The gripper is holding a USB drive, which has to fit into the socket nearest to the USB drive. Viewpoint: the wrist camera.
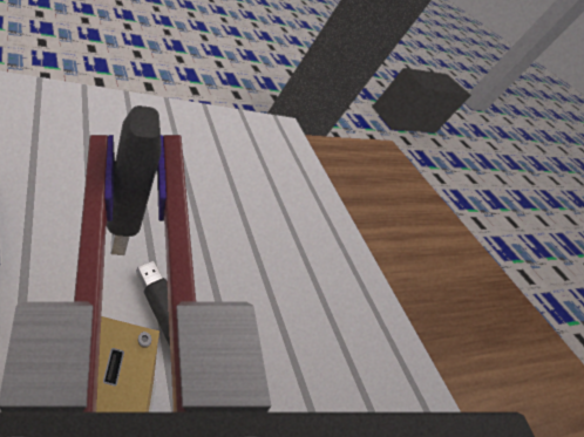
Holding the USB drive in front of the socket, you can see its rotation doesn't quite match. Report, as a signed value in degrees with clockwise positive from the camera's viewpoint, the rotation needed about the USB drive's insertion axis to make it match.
+13 degrees

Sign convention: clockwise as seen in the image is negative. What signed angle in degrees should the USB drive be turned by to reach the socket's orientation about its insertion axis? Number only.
-13

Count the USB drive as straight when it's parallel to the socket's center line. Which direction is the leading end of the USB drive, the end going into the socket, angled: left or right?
left

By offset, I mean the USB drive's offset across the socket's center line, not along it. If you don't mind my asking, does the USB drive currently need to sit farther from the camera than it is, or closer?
farther

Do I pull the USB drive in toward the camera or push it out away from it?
Push it out away from the camera, 5 mm.

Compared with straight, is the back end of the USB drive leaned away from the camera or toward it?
Toward the camera

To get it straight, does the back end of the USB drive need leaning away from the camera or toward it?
Away from the camera
